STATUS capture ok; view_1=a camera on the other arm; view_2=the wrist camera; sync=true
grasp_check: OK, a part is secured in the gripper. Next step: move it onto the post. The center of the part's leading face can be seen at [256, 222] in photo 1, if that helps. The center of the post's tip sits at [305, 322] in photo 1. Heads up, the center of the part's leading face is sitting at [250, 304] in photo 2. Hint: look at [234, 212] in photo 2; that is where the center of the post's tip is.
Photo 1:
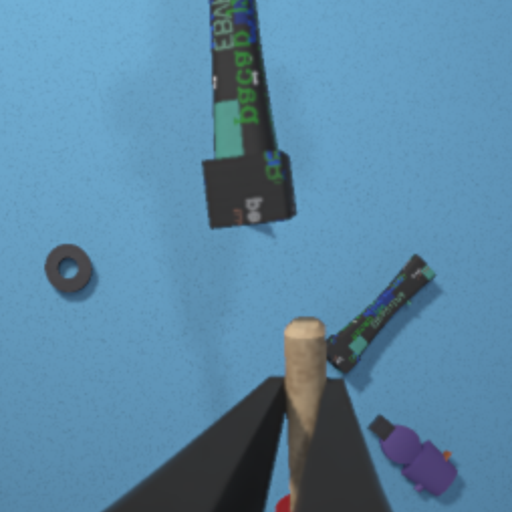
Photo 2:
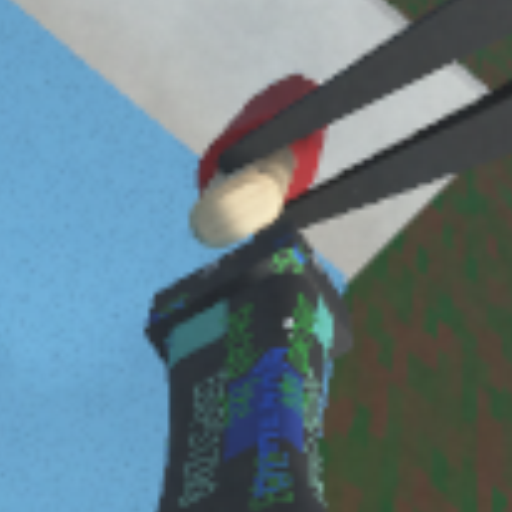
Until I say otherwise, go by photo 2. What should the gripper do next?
Swing the part's rear end 3° left and 6° toward the top of the picture, pivoting on its leading end. Shift the part 3.4 mm left and 7.7 mm toward the top of the picture. Then guide it straight on.
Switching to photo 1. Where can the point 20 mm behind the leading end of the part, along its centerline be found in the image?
[243, 108]
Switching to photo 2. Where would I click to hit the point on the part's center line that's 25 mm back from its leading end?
[245, 387]
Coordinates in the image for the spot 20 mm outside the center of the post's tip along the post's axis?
[218, 241]
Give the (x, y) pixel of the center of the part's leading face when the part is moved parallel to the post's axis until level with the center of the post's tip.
[261, 272]
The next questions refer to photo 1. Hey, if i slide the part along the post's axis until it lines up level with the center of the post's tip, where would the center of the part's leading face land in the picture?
[258, 320]
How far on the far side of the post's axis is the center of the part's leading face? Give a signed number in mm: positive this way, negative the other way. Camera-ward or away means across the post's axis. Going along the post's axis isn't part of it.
1.6
